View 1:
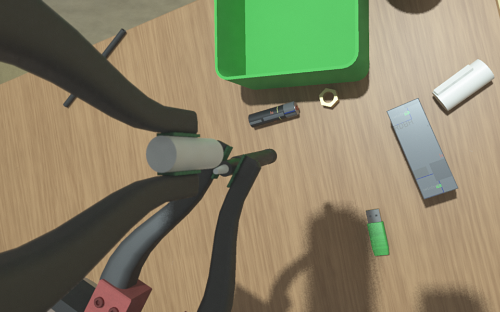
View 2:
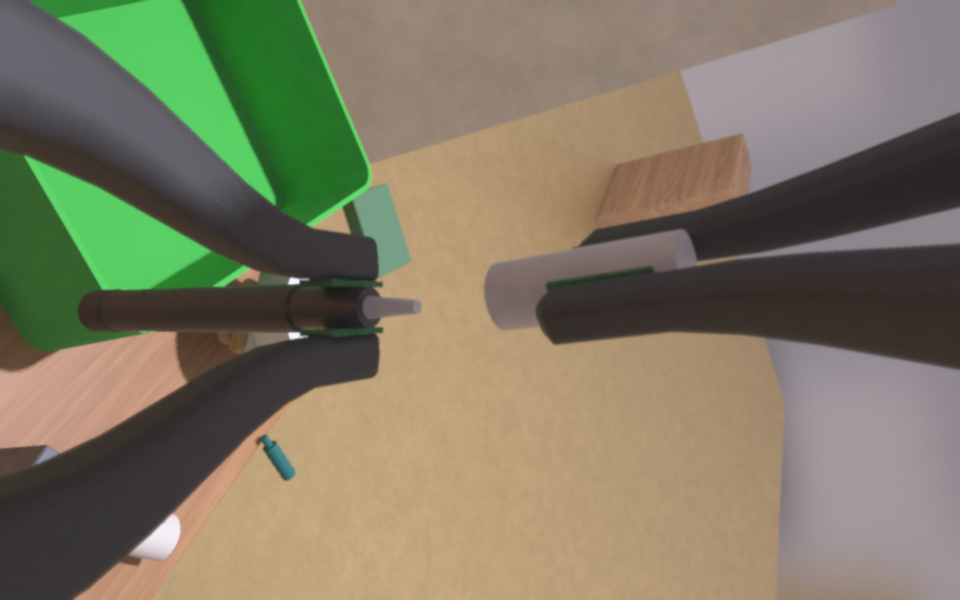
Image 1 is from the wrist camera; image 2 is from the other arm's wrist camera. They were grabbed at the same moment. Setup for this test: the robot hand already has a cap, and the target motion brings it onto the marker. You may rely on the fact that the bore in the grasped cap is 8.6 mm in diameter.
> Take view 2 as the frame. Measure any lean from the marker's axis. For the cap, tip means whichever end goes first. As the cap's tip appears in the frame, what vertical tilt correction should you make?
Tip tilted up
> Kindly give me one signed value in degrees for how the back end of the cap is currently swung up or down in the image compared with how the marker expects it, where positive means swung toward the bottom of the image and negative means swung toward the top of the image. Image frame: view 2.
-7°
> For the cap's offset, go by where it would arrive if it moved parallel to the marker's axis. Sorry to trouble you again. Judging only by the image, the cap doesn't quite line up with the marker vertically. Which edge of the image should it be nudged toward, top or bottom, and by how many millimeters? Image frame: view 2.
Bottom, 1.3 mm
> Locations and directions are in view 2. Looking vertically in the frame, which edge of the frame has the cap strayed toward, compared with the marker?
The top edge
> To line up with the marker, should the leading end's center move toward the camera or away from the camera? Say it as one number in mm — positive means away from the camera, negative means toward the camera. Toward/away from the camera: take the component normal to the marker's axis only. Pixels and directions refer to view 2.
-7.9
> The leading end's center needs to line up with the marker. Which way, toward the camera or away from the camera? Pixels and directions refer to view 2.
toward
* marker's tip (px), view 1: (215, 171)
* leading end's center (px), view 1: (210, 153)
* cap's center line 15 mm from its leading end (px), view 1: (187, 153)
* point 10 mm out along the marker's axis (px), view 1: (205, 174)
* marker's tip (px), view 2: (417, 306)
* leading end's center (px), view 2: (500, 297)
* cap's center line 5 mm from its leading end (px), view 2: (529, 292)
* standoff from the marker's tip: 10.1 mm
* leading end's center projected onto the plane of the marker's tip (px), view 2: (446, 298)
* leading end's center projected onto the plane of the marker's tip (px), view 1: (221, 151)
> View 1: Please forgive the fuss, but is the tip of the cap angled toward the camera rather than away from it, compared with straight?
Yes
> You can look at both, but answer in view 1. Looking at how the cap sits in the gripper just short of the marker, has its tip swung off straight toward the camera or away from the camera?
Its tip has swung 5° toward the camera.
